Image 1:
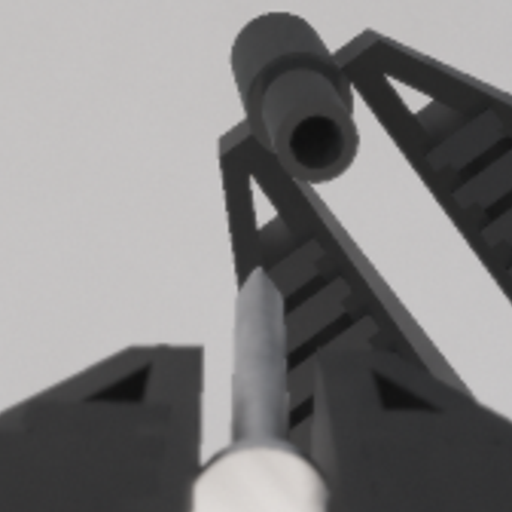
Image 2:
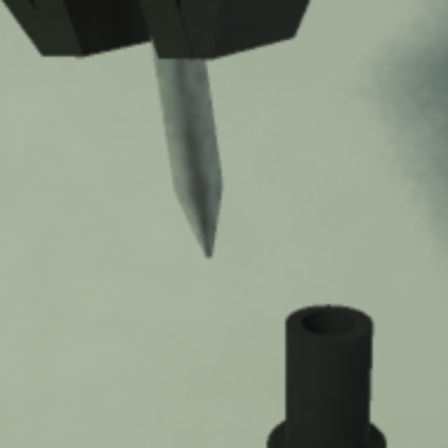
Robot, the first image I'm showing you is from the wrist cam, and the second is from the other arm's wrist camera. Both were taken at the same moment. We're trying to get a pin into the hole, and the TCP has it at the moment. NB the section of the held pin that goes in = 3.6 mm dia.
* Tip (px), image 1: (258, 270)
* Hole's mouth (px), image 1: (317, 142)
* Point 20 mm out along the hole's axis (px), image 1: (360, 233)
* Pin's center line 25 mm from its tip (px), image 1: (260, 473)
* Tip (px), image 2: (208, 257)
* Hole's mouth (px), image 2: (329, 322)
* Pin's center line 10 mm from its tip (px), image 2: (189, 126)
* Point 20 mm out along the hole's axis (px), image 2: (334, 75)
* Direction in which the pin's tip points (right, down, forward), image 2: [0.10, 0.94, 0.31]
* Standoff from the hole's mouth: 6.8 mm
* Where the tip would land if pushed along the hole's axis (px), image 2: (210, 339)
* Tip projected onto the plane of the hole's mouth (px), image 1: (250, 237)
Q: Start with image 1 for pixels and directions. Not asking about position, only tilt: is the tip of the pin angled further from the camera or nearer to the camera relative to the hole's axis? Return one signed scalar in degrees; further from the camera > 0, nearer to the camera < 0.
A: -2
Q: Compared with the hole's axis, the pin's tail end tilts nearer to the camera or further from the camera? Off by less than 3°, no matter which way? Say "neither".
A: neither
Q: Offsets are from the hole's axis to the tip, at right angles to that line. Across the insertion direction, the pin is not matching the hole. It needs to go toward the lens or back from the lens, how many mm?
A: Toward the lens, 5.9 mm.
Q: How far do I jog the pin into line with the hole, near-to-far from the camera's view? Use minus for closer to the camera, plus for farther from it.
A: -5.9 mm
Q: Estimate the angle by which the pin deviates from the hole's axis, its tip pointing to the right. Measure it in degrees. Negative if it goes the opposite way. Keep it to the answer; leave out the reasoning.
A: 6
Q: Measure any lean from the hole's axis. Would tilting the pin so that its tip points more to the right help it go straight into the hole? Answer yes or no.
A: no
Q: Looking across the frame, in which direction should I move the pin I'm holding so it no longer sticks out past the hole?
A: To the right.
